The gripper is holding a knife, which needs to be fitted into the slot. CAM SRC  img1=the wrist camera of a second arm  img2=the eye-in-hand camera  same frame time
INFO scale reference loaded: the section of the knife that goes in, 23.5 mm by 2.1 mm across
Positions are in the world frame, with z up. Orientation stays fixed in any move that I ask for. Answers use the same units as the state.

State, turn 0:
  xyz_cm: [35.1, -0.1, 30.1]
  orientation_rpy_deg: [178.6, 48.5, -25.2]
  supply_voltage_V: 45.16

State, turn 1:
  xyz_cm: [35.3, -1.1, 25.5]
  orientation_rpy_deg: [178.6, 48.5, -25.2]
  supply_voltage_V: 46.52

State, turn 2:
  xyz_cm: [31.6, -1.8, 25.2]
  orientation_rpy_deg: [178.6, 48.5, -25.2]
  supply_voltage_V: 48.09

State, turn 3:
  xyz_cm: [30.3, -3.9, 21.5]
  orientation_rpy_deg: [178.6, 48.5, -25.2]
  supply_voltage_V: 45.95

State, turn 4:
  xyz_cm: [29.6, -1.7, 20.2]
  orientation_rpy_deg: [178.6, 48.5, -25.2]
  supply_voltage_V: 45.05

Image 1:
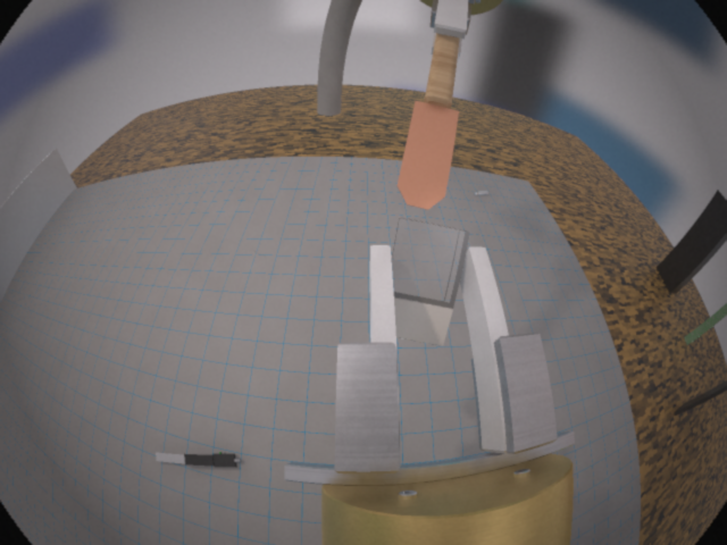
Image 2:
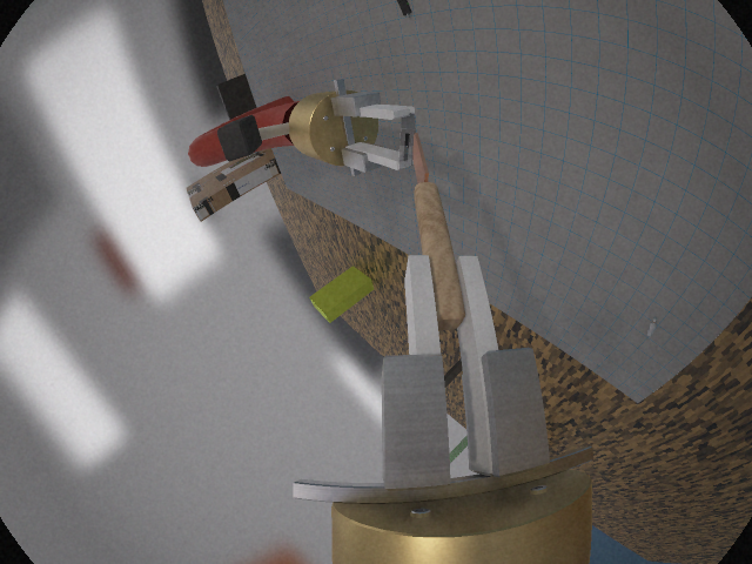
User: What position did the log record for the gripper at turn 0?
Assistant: [35.1, -0.1, 30.1]
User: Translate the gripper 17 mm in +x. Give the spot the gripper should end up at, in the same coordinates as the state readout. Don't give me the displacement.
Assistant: [31.3, -1.7, 20.2]
